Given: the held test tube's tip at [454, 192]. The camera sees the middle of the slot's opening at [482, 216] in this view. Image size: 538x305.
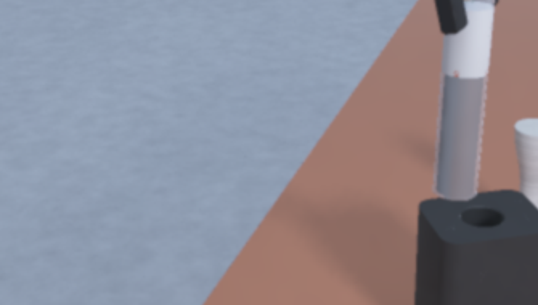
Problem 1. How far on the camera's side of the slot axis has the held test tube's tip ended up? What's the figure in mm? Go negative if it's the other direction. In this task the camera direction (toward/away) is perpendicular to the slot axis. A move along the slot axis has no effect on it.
28
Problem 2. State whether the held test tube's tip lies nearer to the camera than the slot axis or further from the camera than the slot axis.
nearer
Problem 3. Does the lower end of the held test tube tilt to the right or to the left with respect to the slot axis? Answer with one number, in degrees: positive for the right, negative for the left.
-1
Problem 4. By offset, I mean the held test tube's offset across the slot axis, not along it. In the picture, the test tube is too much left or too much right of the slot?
Too much left
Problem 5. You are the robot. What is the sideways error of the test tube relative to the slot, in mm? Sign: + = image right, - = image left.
-15 mm
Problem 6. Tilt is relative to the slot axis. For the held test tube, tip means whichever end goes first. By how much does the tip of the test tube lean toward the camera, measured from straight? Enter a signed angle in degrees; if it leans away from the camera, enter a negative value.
4°
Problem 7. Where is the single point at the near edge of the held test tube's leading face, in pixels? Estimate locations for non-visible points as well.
[453, 200]
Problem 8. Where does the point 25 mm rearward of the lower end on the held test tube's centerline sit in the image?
[458, 147]
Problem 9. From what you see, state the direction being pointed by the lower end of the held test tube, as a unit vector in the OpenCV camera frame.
[-0.04, 0.92, 0.39]
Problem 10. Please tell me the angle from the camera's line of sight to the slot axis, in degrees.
62
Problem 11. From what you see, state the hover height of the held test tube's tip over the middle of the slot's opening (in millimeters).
28
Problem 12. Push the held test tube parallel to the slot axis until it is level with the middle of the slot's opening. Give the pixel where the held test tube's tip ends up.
[451, 239]
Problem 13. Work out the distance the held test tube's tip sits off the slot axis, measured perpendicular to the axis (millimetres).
32
